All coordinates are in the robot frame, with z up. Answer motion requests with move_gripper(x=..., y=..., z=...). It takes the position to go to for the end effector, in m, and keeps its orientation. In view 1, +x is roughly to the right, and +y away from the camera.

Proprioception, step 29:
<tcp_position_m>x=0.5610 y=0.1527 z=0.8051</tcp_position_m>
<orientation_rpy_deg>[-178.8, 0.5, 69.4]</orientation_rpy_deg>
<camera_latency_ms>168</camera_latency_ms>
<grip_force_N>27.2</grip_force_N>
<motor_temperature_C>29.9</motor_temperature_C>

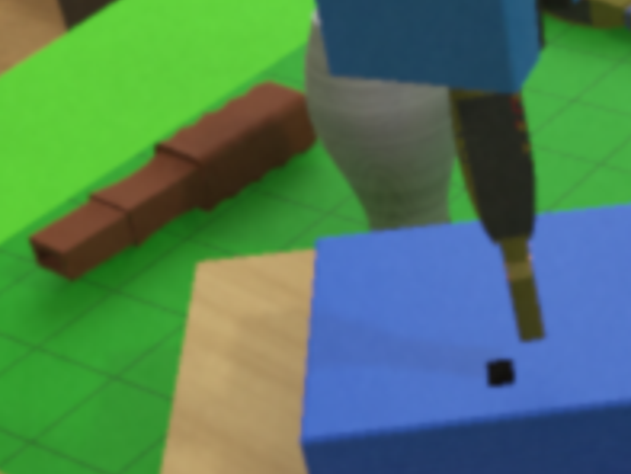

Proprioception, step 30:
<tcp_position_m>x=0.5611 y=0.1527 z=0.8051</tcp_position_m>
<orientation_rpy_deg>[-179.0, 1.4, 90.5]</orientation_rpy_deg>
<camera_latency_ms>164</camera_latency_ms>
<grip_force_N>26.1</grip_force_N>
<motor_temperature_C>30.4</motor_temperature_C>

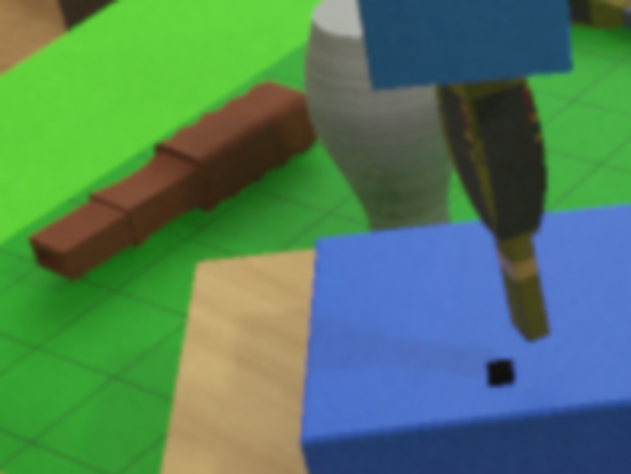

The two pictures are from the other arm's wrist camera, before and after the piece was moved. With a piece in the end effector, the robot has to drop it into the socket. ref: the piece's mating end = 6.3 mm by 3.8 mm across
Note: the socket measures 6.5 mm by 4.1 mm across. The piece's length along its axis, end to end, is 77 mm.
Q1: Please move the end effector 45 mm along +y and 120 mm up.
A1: move_gripper(x=0.5611, y=0.1977, z=0.9251)

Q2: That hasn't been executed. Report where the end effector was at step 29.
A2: x=0.5610 y=0.1527 z=0.8051
